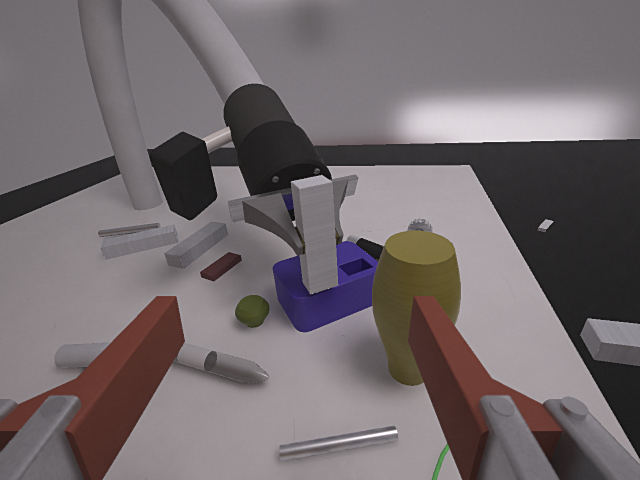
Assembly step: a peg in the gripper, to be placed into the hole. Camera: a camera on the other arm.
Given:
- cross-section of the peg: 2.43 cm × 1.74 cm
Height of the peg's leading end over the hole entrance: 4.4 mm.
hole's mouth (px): (355, 266)
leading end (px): (320, 284)
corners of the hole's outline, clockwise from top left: (338, 265), (361, 257), (373, 266), (348, 275)
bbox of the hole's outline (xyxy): [338, 257, 373, 275]
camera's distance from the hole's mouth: 29.5 cm
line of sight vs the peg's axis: 53°
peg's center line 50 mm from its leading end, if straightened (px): (315, 230)
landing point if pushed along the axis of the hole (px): (320, 288)

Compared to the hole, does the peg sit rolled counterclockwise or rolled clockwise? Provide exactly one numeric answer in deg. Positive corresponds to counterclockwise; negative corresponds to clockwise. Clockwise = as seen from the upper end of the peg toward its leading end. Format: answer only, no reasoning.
-3

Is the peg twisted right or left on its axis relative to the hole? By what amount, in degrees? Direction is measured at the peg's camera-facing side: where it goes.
left, 3°

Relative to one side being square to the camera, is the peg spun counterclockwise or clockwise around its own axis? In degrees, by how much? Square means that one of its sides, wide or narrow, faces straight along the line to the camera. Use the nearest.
counterclockwise, 20°

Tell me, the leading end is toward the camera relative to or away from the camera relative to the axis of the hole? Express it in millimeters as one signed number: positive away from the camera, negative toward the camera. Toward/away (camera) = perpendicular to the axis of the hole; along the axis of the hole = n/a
-31.0

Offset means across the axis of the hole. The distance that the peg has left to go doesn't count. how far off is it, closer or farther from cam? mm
closer, 31.0 mm
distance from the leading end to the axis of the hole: 43.8 mm
